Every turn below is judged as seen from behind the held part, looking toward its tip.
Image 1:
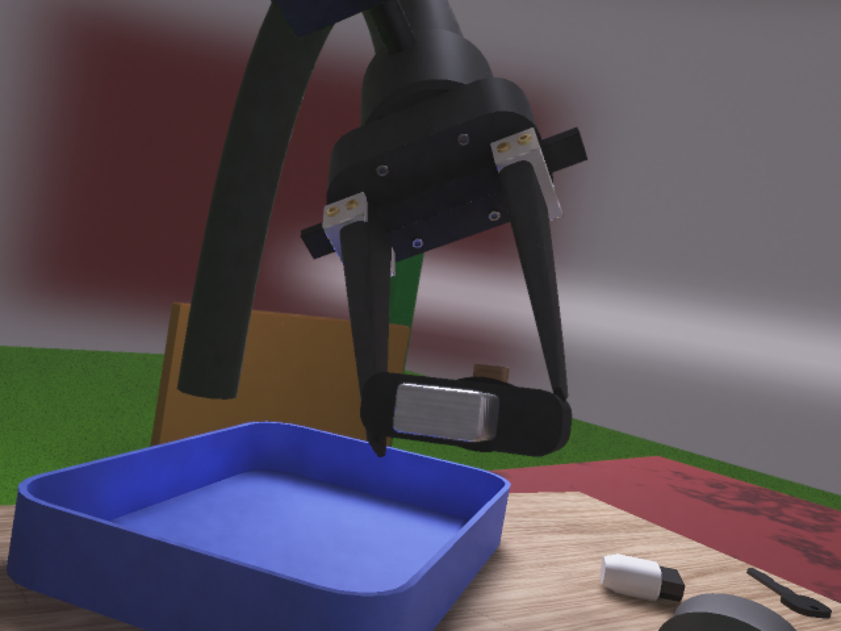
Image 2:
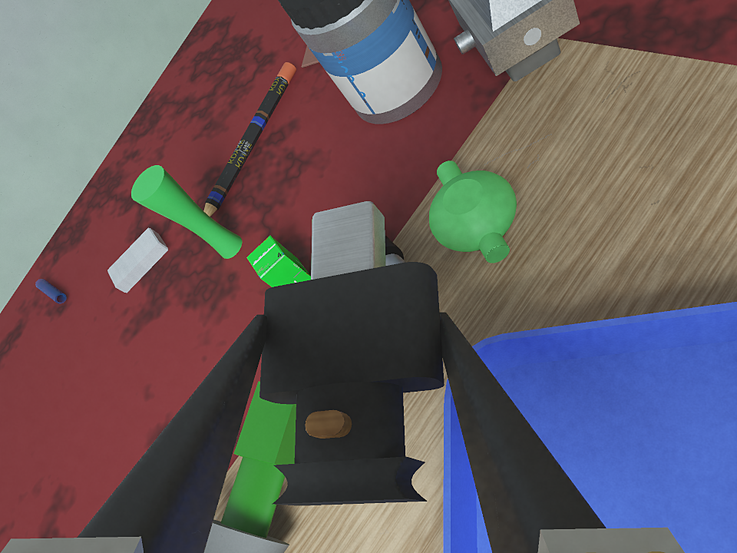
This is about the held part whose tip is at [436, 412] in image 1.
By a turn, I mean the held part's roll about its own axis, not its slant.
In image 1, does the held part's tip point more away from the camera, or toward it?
Toward
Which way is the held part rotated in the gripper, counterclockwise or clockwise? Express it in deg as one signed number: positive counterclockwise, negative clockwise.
23
